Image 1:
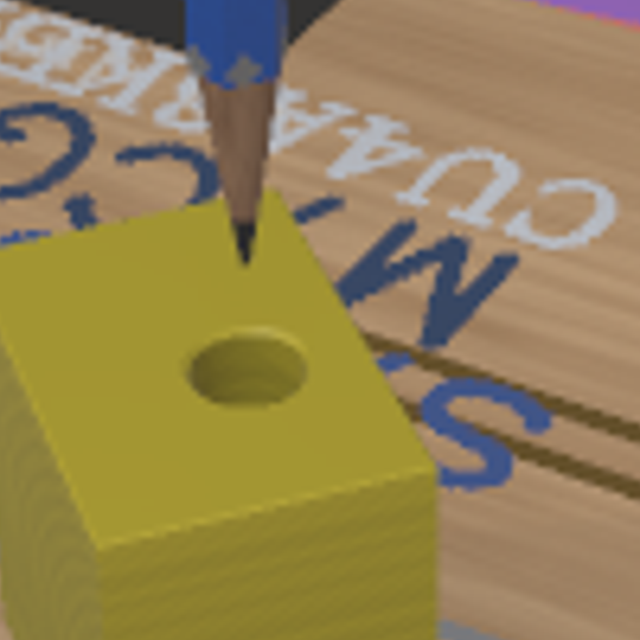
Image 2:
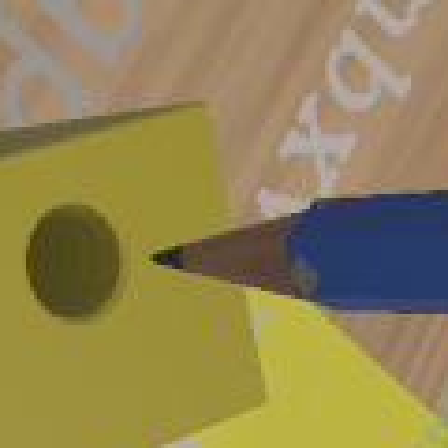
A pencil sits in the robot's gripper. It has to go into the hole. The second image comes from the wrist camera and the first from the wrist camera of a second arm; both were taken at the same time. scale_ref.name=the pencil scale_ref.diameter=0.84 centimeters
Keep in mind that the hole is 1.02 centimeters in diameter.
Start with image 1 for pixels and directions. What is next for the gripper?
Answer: It's lined up and straight, so slide it straight in.
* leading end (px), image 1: (245, 262)
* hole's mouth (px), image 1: (248, 366)
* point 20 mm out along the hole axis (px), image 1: (240, 173)
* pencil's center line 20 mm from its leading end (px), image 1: (237, 59)
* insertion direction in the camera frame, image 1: [0.05, 0.72, 0.69]
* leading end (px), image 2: (155, 258)
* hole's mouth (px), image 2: (78, 261)
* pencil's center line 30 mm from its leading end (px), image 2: (433, 253)
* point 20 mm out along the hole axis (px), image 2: (225, 258)
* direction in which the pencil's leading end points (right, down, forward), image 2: [-0.52, -0.01, 0.86]
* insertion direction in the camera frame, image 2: [-0.51, -0.01, 0.86]
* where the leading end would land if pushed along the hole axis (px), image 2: (78, 259)
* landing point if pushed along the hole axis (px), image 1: (249, 366)
